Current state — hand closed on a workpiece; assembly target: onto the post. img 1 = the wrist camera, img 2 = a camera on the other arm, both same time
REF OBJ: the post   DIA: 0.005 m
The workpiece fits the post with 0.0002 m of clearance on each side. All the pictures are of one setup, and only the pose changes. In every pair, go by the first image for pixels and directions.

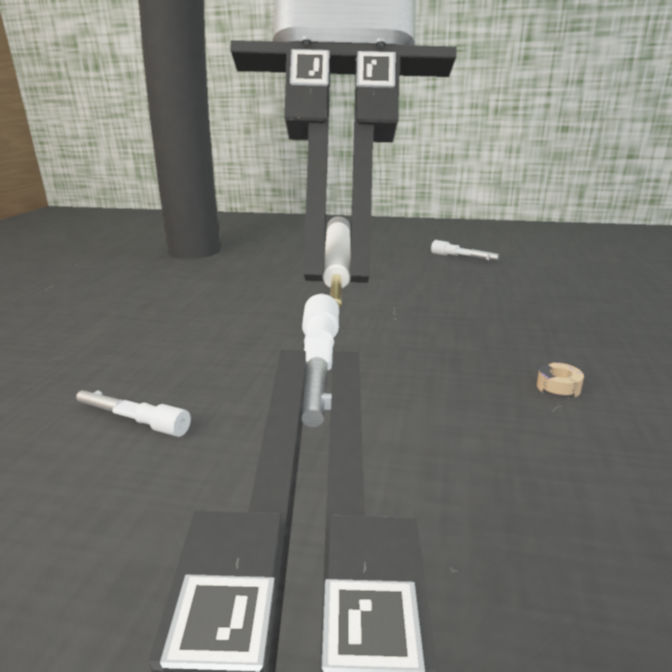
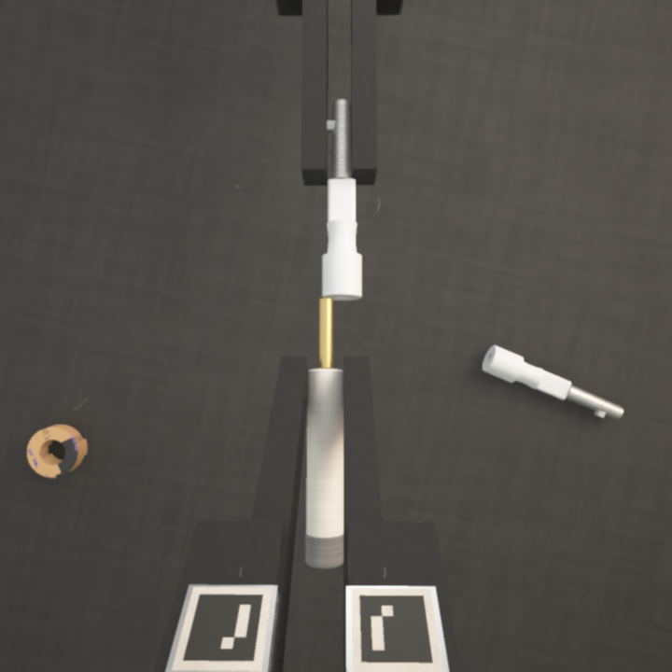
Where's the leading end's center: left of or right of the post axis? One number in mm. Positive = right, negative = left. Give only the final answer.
-6
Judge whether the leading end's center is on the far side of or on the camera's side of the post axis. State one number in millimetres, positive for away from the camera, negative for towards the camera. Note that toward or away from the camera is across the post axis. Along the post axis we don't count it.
2
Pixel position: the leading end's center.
(321, 309)
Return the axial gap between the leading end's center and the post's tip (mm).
0

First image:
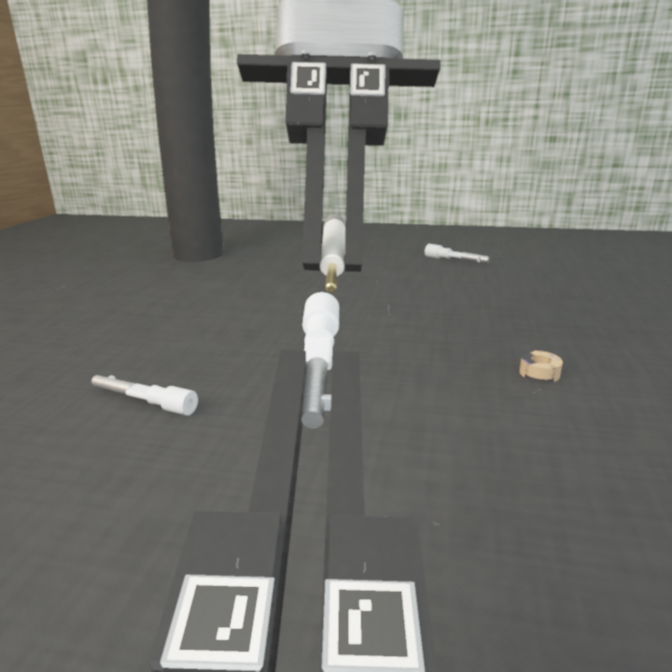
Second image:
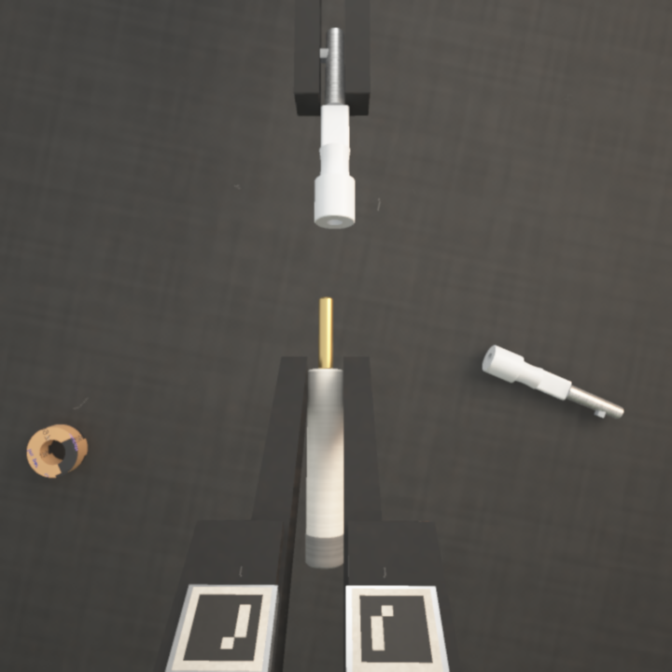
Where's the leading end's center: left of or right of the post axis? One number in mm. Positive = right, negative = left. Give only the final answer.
-3
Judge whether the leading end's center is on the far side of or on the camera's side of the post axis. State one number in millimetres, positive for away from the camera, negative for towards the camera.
-4
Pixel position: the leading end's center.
(322, 307)
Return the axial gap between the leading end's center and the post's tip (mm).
26

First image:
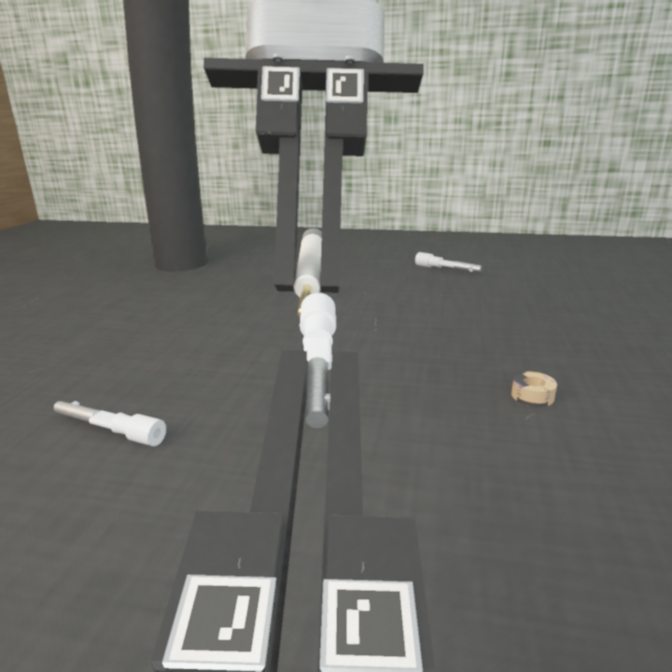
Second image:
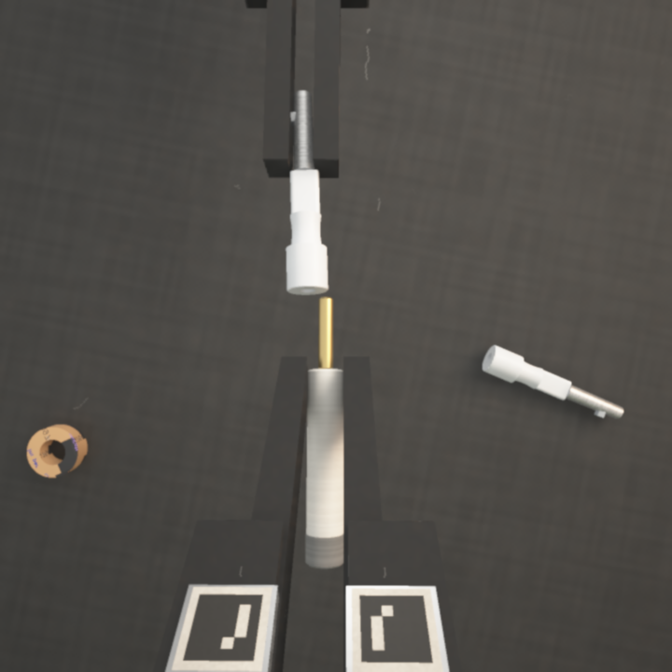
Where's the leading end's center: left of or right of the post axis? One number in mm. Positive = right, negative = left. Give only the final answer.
6
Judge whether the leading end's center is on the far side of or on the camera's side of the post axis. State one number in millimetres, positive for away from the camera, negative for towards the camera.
-5
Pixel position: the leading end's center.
(318, 308)
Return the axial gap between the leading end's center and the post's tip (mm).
2

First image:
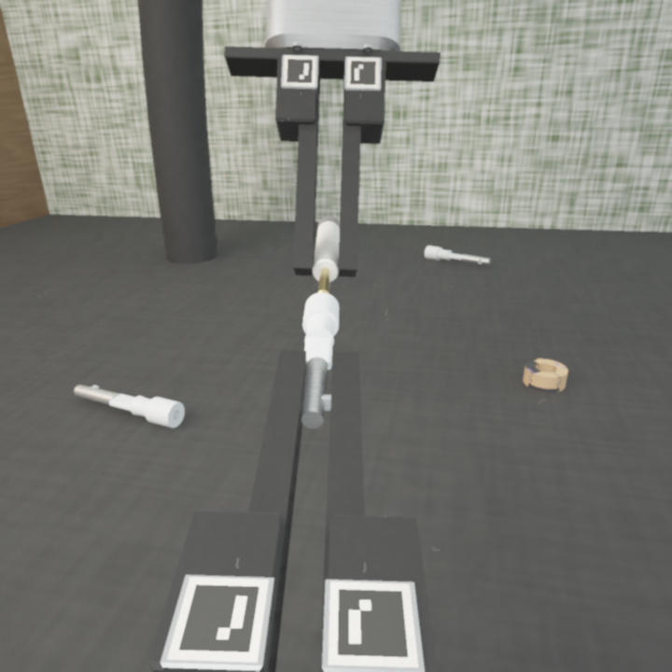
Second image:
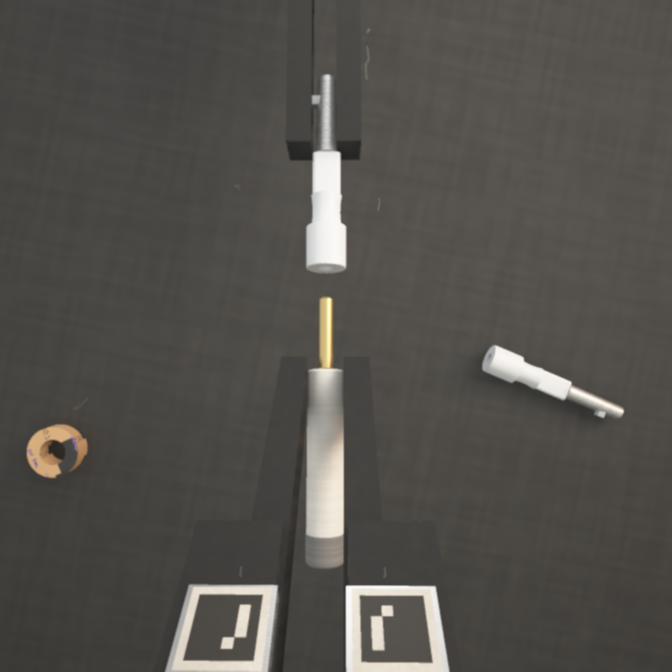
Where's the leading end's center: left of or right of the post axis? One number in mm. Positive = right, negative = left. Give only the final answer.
0
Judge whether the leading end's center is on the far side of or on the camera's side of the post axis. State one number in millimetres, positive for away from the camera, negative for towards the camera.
0
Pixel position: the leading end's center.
(322, 307)
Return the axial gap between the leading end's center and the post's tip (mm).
10
